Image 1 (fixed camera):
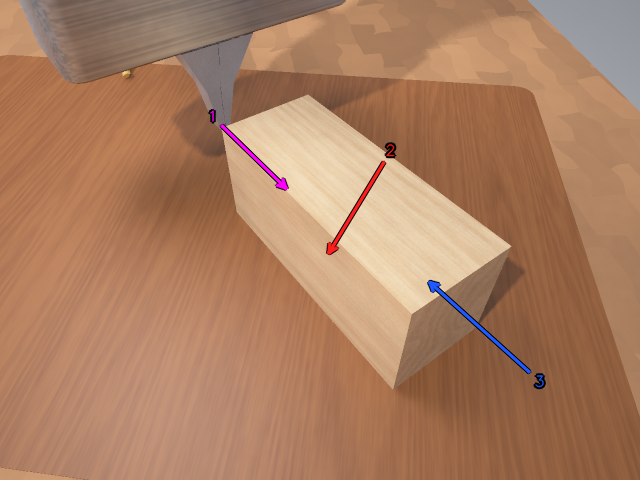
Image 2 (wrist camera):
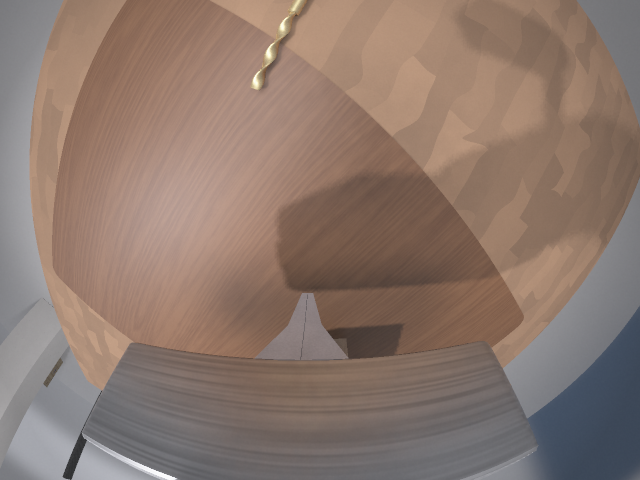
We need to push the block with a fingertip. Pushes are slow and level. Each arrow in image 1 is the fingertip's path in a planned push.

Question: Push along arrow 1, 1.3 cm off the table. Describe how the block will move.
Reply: It slides along with almost no turn.
